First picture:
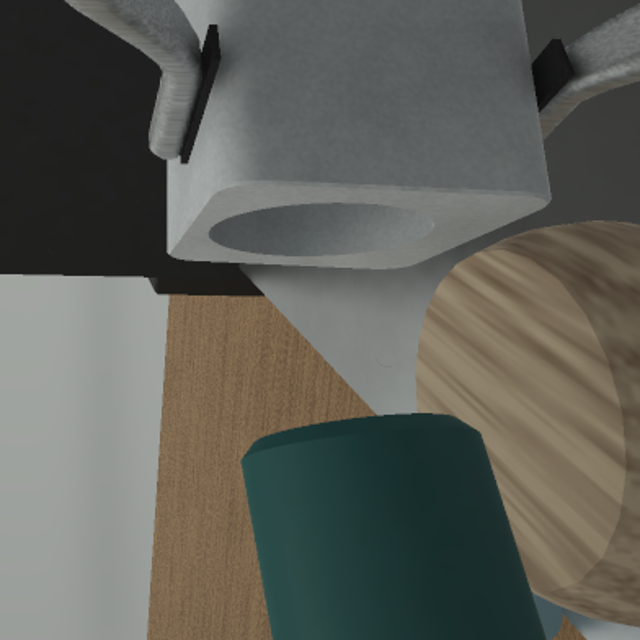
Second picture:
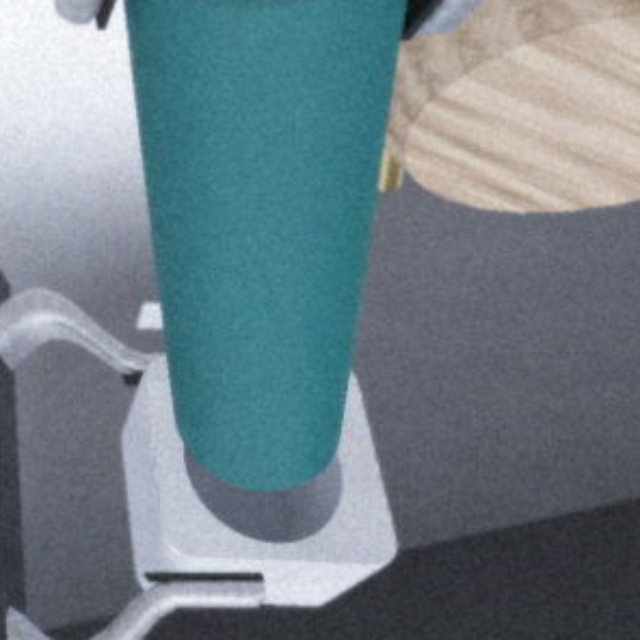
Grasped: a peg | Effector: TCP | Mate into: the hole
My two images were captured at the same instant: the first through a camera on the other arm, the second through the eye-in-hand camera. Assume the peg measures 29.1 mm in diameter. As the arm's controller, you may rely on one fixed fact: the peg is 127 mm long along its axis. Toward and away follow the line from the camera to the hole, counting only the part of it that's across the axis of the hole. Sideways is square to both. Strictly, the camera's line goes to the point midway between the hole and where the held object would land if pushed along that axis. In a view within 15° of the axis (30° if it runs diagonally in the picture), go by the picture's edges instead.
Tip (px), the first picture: (351, 433)
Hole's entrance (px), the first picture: (316, 233)
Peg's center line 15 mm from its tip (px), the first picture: (382, 561)
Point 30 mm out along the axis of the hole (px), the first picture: (328, 443)
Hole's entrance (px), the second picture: (261, 463)
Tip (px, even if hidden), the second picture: (254, 418)
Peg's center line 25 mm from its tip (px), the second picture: (255, 357)
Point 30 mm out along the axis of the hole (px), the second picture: (296, 419)
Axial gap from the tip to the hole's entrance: 28.6 mm
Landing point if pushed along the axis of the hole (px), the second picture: (226, 460)
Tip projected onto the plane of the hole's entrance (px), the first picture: (337, 220)

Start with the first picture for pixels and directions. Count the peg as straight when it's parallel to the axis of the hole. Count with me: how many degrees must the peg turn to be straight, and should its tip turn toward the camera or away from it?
7 degrees, toward the camera.

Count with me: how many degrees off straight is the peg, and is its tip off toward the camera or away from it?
7 degrees, away from the camera.

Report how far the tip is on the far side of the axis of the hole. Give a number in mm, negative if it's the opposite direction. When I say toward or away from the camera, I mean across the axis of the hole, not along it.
-6.5

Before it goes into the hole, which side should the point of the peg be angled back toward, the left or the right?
It should be angled back toward the right.

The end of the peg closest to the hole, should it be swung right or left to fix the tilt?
It should be swung right.
